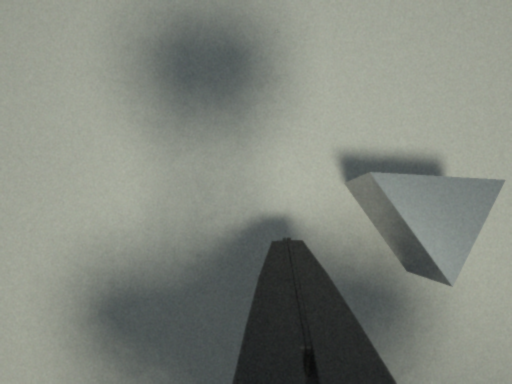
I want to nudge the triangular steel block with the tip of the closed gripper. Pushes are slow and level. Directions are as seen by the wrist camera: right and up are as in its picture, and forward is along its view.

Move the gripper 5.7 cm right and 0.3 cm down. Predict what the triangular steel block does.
It slides, and turns counterclockwise by about 35° (seen from above).

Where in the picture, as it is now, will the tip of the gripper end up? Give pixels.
(445, 262)

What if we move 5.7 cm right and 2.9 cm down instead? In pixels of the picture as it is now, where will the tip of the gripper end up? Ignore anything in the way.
(446, 336)

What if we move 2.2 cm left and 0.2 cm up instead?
(224, 247)
